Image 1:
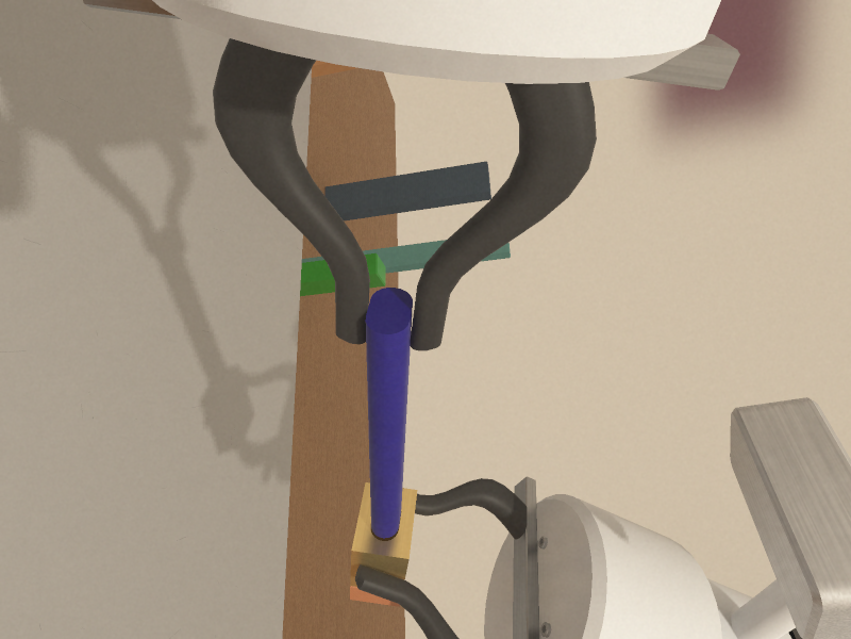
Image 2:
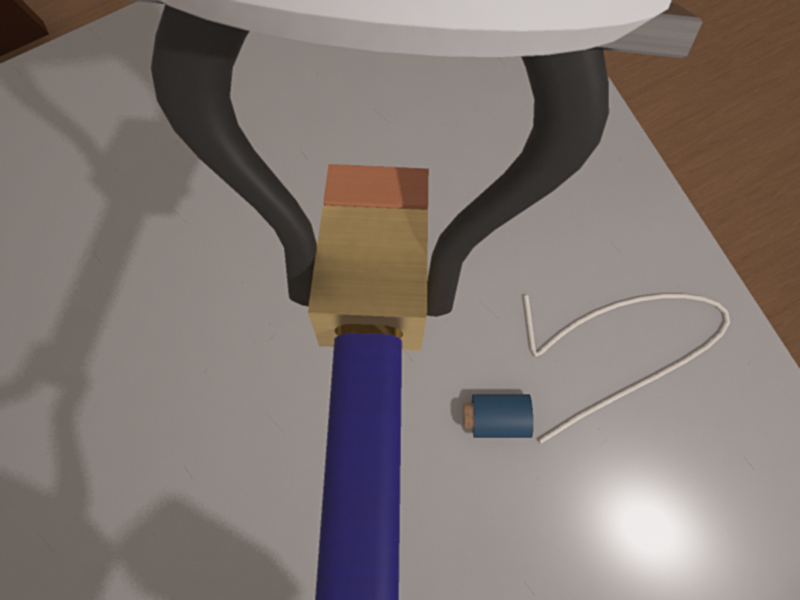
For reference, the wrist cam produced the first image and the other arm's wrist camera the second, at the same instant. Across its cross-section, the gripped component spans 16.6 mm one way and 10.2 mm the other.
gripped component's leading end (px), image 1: [386, 515]
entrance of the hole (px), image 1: [386, 518]
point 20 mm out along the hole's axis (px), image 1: [389, 490]
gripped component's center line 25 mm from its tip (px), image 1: [387, 480]
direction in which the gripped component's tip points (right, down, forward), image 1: [-0.06, 0.73, 0.68]
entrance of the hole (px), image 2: [368, 333]
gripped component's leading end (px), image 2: [368, 341]
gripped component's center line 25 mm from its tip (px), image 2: [363, 447]
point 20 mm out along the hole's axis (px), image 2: [362, 414]
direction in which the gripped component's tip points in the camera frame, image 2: [0.01, -0.91, 0.41]
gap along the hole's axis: 2.1 mm
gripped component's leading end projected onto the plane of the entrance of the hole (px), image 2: [368, 333]
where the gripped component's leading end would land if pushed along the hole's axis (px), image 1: [386, 518]
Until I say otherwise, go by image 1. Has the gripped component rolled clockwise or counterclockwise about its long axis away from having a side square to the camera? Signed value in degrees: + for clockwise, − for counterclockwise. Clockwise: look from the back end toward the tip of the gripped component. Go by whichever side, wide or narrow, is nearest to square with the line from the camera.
7.7
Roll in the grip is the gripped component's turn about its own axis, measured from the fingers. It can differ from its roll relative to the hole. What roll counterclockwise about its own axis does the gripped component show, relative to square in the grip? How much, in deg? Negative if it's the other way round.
-3.2
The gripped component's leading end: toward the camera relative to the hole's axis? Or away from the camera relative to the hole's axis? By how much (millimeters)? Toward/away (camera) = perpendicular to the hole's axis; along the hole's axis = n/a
0.0 mm
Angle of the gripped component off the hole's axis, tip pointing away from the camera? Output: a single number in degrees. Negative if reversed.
1.3
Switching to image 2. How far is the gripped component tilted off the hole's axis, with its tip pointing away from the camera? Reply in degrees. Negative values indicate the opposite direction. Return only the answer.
-2.8
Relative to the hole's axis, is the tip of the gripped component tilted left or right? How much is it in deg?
left, 1.6°
